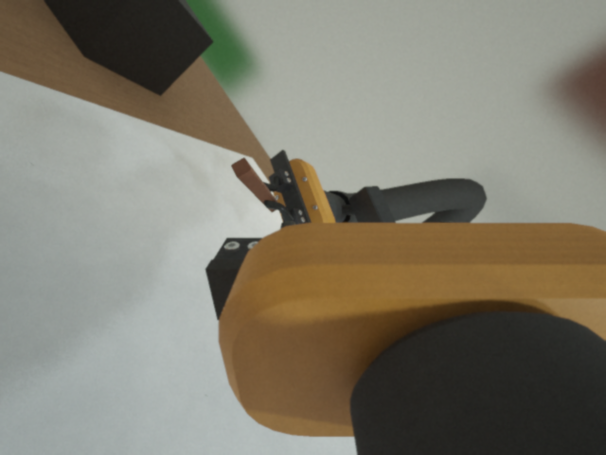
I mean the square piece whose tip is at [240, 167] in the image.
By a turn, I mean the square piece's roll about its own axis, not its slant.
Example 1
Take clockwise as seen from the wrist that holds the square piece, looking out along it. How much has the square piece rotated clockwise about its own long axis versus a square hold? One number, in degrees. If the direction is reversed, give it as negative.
9
